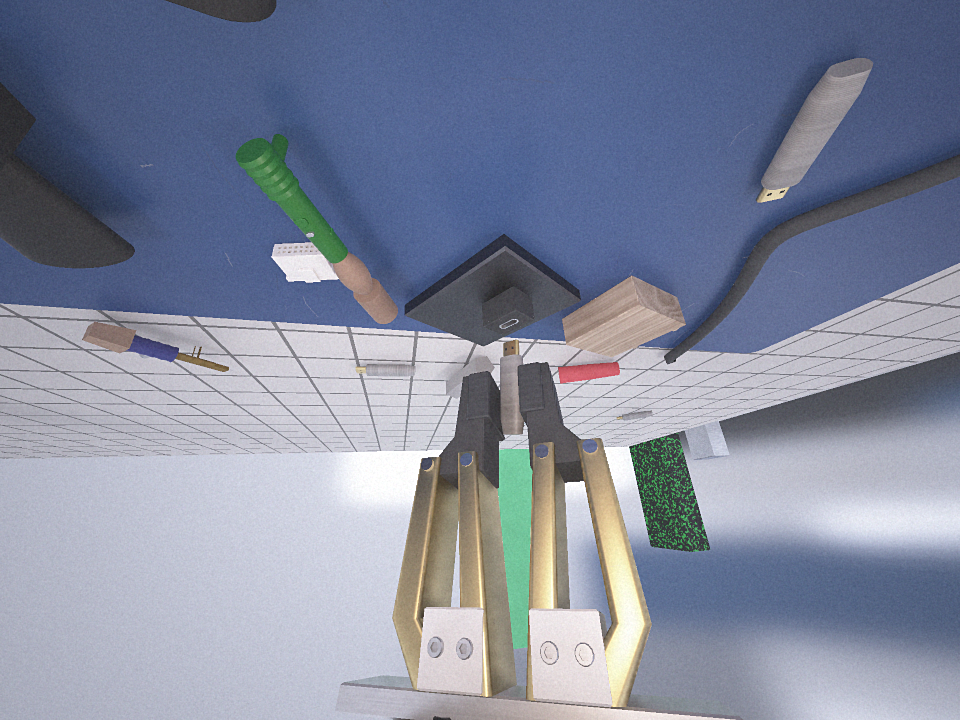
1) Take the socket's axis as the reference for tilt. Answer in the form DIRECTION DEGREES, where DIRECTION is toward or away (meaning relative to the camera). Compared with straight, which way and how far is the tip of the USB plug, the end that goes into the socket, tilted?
toward 9

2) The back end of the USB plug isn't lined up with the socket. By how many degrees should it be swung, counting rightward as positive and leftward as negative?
+4°

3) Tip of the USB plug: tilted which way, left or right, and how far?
4° to the right
